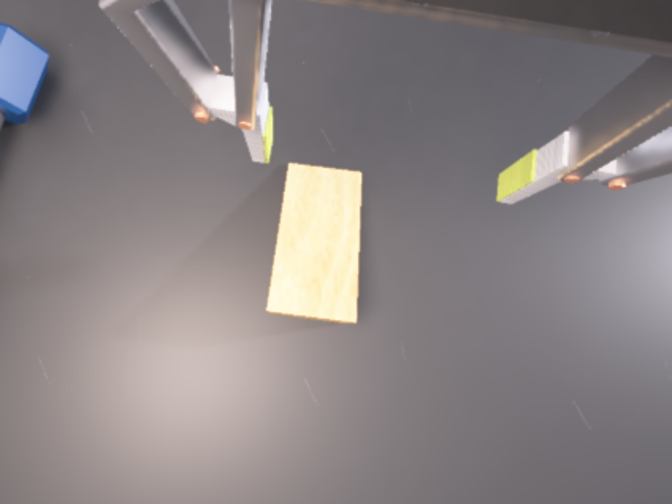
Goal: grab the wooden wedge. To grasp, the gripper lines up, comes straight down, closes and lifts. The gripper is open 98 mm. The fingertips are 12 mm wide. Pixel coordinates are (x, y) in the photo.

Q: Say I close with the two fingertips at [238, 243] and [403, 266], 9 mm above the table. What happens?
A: It's held firmly, and lifts cleanly.
